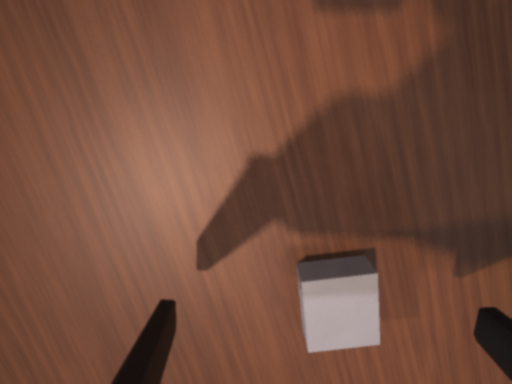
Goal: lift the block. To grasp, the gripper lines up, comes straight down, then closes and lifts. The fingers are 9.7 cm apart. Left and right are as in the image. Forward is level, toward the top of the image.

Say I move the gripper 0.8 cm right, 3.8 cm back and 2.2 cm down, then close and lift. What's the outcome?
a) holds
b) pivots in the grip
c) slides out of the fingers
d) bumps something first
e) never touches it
e

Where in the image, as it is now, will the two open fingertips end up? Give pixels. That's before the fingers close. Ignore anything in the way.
[211, 363] and [446, 367]

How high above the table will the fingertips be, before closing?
0.7 cm
